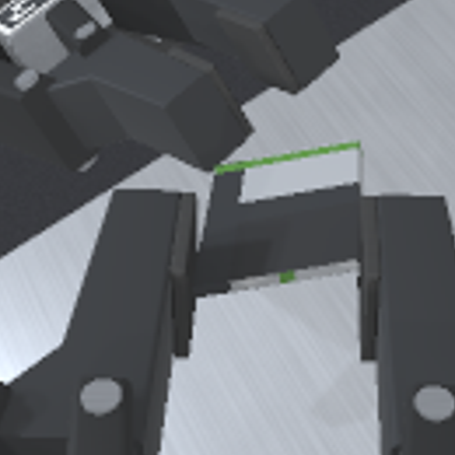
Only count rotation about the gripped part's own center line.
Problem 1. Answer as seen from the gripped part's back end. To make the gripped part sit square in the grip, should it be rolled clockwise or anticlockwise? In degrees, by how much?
Clockwise, 14°
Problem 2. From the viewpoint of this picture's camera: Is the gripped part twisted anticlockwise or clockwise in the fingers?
Anticlockwise
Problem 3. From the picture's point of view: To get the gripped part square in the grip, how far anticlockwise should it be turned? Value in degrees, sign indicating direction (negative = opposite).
-14
